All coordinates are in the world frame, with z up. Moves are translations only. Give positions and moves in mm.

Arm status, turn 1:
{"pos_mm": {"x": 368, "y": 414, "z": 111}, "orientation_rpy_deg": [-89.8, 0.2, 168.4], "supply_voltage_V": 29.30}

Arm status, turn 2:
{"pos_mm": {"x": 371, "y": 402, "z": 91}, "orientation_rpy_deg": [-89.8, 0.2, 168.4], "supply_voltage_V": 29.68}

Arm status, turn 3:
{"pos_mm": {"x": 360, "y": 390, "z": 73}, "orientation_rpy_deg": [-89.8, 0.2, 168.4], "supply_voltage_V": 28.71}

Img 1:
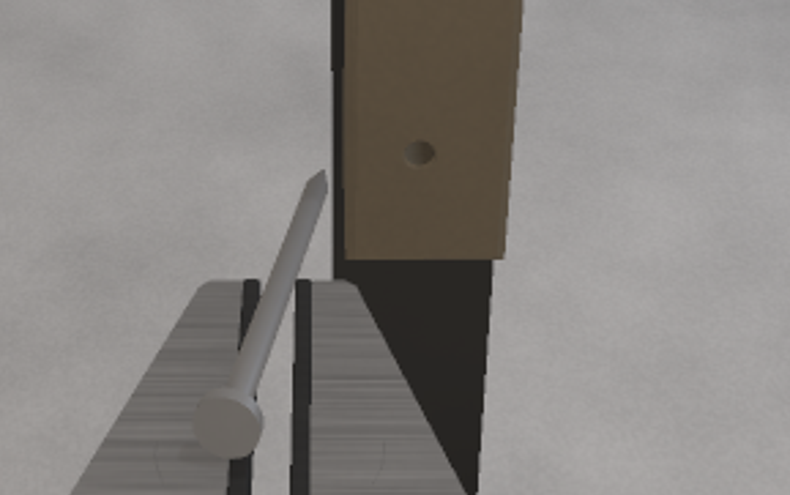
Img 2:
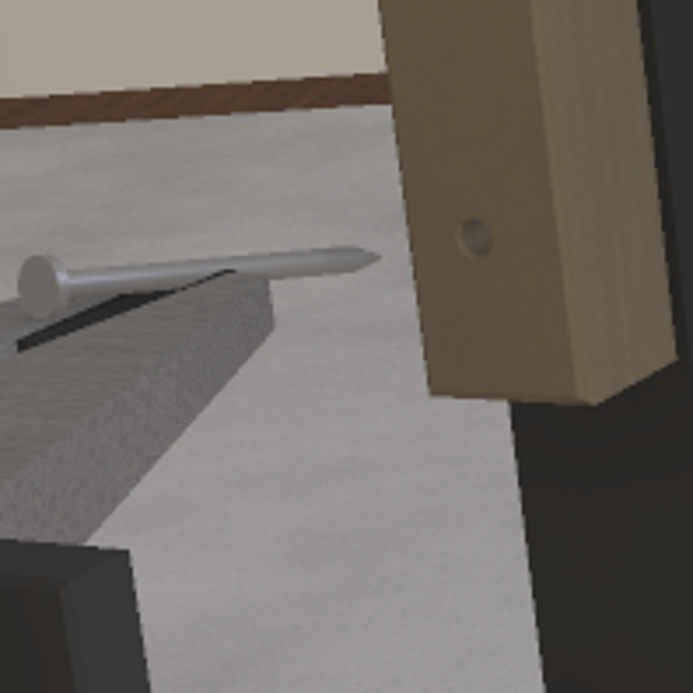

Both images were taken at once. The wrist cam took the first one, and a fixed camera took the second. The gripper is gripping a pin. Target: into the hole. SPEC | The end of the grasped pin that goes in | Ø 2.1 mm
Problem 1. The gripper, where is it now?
{"x": 360, "y": 390, "z": 73}
